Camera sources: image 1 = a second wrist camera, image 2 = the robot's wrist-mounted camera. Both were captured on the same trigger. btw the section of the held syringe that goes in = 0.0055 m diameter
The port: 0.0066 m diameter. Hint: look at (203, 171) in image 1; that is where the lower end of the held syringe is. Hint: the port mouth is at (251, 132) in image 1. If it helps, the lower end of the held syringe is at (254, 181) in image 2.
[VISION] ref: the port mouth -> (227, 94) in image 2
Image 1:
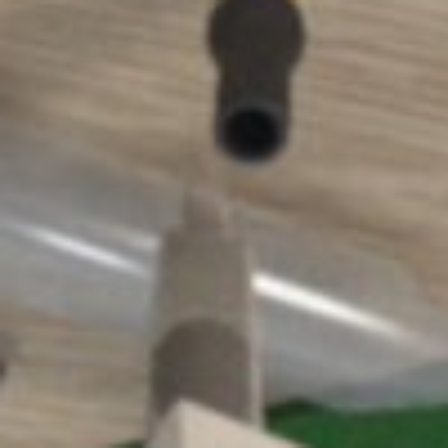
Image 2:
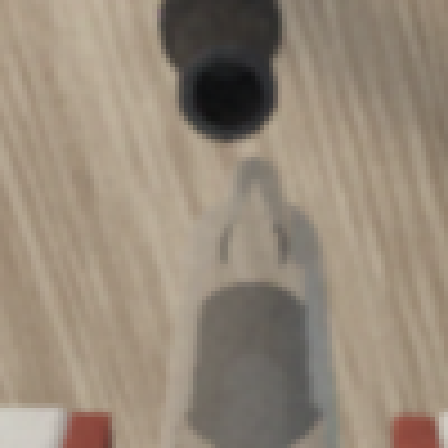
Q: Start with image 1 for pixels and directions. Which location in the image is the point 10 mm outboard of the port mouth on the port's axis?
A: (249, 172)
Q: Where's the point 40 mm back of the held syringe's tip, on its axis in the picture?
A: (203, 360)
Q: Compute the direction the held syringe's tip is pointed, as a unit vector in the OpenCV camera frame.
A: [-0.07, -0.48, 0.87]
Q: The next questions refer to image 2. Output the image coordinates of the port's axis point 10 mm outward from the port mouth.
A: (231, 125)
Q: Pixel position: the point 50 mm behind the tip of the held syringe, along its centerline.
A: (251, 408)
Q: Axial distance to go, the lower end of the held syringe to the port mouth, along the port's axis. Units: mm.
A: 11 mm
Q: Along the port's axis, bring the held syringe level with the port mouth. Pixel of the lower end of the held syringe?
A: (249, 146)
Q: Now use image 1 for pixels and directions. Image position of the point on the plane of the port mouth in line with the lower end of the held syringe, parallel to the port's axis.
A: (207, 128)
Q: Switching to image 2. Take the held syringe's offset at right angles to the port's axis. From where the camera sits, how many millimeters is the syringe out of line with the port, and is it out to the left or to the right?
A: 1 mm, to the right
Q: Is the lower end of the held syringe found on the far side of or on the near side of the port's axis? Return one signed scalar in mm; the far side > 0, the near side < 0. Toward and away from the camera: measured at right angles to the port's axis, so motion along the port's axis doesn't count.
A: +5
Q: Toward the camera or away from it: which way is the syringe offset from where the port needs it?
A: Away
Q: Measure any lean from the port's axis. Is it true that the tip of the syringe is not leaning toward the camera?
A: Yes
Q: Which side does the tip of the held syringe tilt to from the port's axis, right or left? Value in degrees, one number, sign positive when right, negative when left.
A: +2
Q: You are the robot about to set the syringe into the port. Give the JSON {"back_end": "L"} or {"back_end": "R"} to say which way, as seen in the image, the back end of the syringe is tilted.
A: {"back_end": "L"}
